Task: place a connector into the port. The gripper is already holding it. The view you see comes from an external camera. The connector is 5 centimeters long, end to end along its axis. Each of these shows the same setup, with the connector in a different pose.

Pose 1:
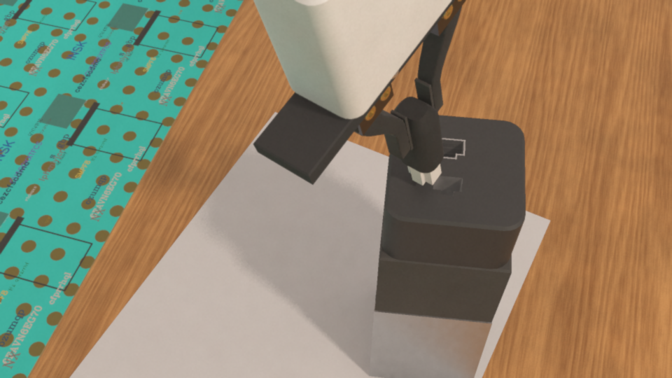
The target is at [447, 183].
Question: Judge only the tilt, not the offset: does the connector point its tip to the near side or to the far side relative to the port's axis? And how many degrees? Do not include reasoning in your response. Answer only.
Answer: Far side, 8°
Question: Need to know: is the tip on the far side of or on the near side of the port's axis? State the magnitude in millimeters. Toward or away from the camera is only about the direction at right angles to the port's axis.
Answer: 0 mm
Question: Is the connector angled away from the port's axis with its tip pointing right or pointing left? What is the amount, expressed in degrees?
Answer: Right, 9°
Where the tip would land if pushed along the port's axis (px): [424, 179]

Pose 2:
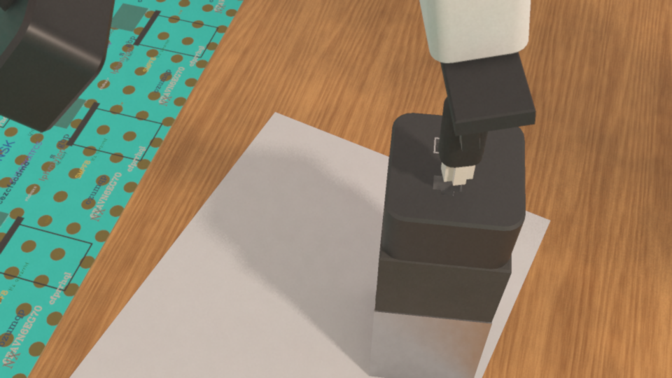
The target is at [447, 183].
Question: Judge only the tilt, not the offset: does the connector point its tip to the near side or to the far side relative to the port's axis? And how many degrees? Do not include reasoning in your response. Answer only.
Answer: Far side, 1°
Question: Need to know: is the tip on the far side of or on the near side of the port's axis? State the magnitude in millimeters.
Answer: Near side, 1 mm
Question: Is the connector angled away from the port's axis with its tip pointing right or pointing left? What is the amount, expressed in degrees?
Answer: Right, 1°
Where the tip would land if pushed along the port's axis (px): [453, 187]

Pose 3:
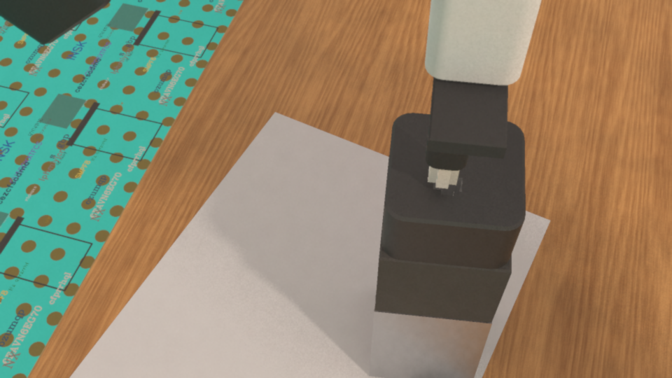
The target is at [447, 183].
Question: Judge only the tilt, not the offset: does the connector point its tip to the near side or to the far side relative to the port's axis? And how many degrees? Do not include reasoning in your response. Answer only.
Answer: 0°
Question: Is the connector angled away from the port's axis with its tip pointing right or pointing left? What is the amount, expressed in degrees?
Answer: 0°
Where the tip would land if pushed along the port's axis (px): [441, 183]

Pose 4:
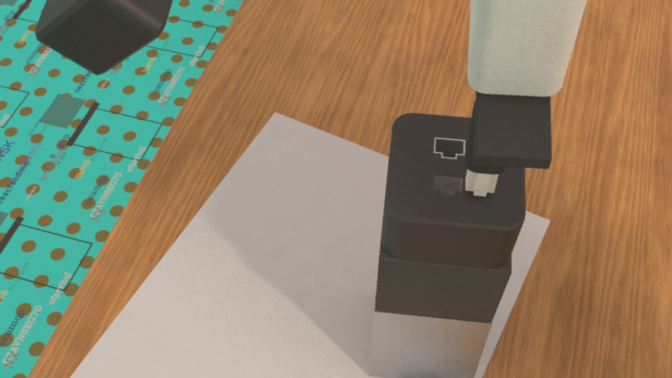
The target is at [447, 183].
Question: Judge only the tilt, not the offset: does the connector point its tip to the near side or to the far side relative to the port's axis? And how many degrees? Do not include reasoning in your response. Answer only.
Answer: Near side, 8°
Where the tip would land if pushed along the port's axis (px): [479, 186]

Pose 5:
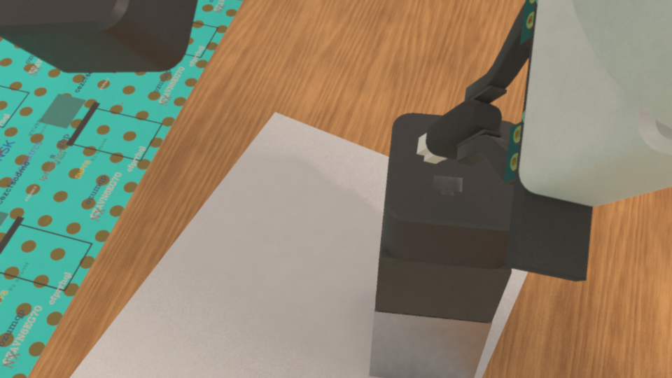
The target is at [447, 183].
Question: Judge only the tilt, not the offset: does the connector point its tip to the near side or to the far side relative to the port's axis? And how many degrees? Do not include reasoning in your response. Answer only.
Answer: Far side, 18°
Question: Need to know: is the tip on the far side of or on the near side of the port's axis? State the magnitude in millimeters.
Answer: 0 mm
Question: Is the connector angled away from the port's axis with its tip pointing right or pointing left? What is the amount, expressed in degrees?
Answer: Left, 20°
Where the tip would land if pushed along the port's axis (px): [426, 179]
